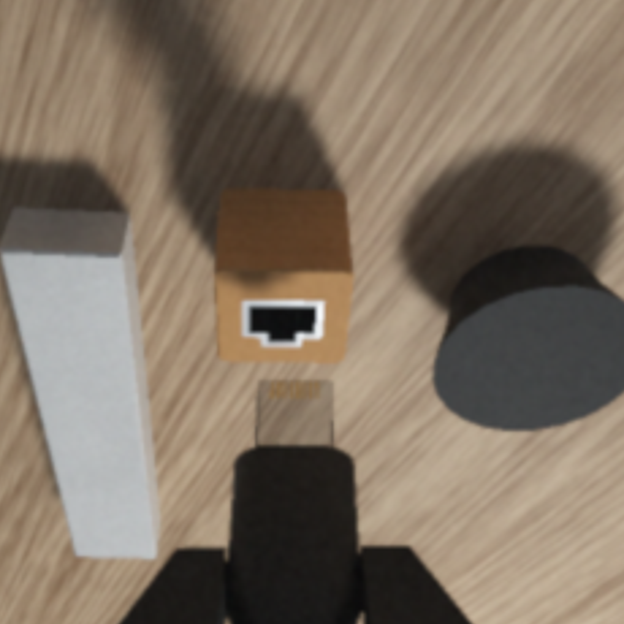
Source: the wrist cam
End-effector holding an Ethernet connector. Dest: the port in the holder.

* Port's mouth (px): (282, 319)
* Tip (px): (294, 392)
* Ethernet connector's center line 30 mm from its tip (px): (293, 560)
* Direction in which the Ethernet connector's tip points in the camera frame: [0.01, -0.73, 0.68]
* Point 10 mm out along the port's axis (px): (282, 362)
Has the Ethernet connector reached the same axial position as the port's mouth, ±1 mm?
No
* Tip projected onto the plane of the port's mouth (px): (293, 327)
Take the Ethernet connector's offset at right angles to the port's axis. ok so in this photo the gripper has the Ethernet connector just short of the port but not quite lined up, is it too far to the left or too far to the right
too far to the right
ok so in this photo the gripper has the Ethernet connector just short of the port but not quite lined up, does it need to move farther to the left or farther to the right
farther to the left
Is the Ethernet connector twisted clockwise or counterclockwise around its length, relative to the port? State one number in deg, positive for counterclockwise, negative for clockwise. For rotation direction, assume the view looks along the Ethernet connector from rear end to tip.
2
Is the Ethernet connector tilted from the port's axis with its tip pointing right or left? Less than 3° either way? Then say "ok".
ok
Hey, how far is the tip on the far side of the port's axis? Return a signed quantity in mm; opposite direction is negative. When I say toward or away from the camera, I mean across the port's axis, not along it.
2
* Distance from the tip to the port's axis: 3 mm
